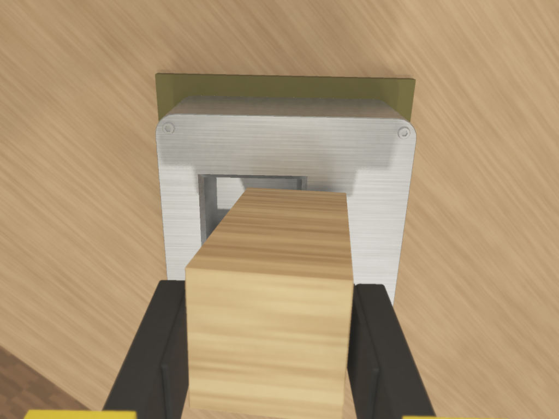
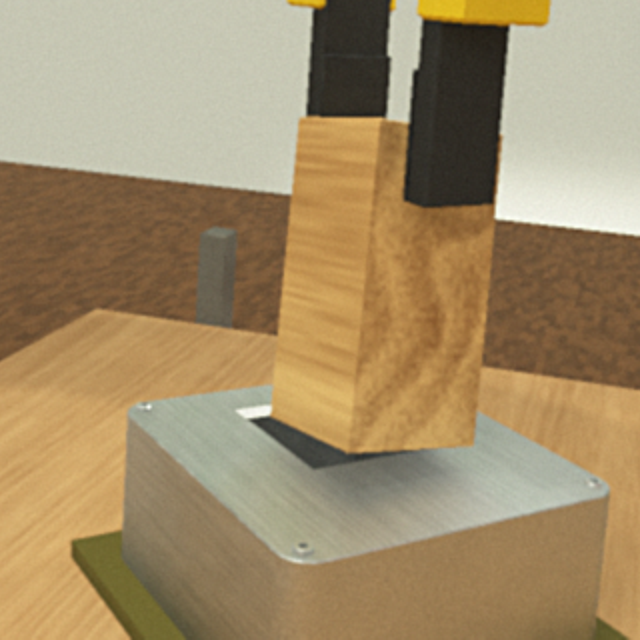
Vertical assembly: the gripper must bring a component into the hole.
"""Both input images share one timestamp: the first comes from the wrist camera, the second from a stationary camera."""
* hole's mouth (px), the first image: (252, 224)
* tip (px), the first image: (294, 236)
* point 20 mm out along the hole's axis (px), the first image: (250, 247)
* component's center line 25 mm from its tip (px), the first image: (288, 259)
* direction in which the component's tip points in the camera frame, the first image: [0.12, -0.28, 0.95]
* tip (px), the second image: (369, 431)
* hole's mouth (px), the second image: (340, 427)
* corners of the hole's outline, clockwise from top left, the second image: (245, 411), (361, 394), (440, 442), (316, 465)
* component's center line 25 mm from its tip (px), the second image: (378, 337)
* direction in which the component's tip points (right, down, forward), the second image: [-0.10, 1.00, -0.01]
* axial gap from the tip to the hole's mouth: 5.5 mm
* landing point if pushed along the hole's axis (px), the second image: (368, 451)
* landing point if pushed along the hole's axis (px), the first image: (293, 230)
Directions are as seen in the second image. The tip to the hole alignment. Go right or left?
left
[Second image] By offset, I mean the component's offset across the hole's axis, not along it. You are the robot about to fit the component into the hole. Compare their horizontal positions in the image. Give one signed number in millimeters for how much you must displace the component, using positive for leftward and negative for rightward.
+7.9 mm
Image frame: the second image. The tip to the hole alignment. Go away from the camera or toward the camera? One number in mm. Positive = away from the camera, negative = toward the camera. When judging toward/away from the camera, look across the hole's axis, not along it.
15.5
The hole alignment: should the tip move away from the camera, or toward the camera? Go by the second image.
away
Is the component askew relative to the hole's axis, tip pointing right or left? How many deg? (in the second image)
1° left
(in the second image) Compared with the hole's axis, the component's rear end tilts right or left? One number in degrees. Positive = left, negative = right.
-1
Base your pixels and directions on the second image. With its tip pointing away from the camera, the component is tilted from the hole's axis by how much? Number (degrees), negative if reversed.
-9
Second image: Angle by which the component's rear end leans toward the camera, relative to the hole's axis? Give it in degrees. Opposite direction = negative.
-9
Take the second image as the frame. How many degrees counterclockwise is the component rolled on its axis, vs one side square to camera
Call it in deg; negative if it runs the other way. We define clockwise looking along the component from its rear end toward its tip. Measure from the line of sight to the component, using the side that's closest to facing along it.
35
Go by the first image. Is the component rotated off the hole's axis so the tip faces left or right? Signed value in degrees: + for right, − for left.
7
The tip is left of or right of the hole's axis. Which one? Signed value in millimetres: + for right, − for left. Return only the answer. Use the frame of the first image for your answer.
17.2
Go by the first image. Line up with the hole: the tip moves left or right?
left
